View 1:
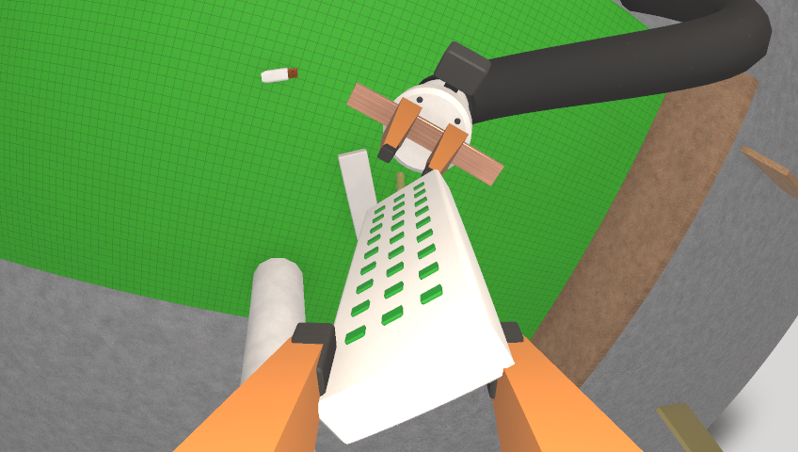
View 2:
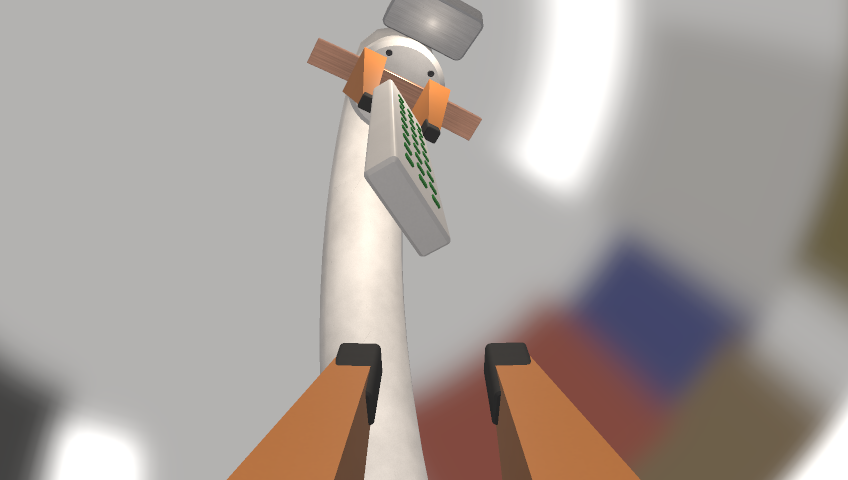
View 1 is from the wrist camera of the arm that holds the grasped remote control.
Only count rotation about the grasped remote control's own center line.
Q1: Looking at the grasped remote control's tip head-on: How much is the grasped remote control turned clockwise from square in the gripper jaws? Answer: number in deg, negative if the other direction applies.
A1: 32
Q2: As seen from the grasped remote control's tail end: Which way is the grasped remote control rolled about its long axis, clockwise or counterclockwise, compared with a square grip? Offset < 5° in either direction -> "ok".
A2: counterclockwise
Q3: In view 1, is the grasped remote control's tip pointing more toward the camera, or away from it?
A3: away
